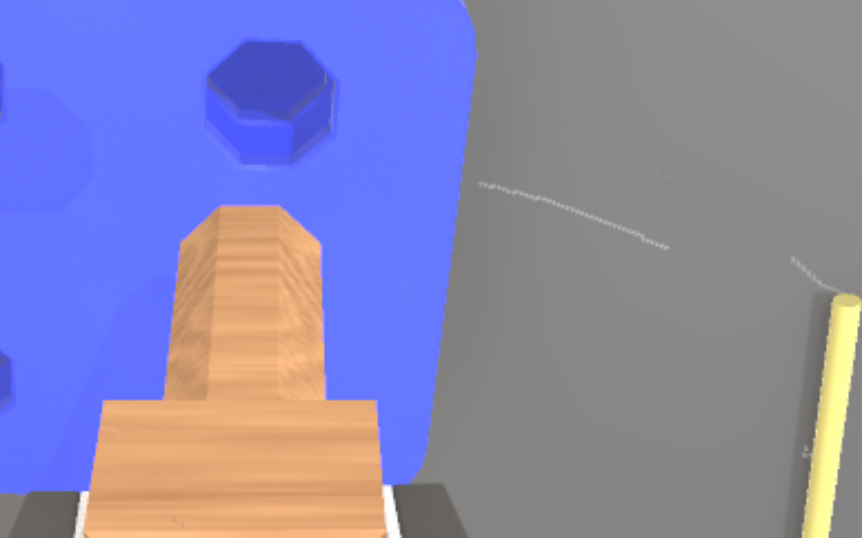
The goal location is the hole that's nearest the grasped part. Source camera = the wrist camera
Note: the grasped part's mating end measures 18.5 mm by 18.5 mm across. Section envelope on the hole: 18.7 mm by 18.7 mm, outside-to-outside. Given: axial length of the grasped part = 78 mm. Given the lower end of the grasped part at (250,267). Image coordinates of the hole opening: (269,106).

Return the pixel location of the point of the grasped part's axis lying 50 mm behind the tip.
(243,484)

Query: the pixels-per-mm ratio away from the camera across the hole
6.6

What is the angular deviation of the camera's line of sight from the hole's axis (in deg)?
21.2°

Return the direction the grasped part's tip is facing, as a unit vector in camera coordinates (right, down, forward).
[0.00, -0.59, 0.81]

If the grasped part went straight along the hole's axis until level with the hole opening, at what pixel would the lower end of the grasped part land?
(248,171)

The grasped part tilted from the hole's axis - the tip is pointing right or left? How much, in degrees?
right, 1.8°

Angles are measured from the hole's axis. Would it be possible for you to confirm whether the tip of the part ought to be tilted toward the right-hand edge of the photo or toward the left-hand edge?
It ought to be tilted toward the left-hand edge.

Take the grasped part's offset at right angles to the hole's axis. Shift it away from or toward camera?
Toward

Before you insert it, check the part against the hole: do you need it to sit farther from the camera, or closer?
Closer

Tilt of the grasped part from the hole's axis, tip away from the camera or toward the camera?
toward

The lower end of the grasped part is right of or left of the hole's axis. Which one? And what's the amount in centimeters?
left, 0.36 cm

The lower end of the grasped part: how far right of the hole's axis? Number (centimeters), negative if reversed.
-0.36
